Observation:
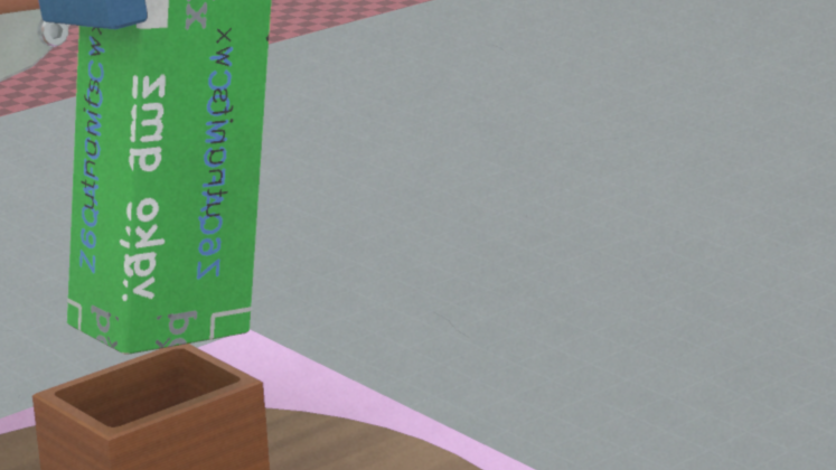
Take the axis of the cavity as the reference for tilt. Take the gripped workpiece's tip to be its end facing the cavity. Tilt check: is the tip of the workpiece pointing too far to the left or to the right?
left
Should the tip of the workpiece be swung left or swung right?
It should be swung right.
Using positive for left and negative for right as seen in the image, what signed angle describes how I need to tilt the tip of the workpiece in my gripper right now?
-8°
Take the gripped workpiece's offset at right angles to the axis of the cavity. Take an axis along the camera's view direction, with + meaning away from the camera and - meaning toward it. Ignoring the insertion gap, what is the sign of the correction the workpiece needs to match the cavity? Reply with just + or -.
+
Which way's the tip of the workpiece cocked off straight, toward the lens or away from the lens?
Toward
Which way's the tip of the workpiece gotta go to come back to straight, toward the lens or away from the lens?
Away
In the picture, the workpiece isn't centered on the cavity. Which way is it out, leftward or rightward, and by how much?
Rightward, 2.2 mm
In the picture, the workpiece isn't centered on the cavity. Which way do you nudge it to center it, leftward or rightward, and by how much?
Leftward, 2.2 mm
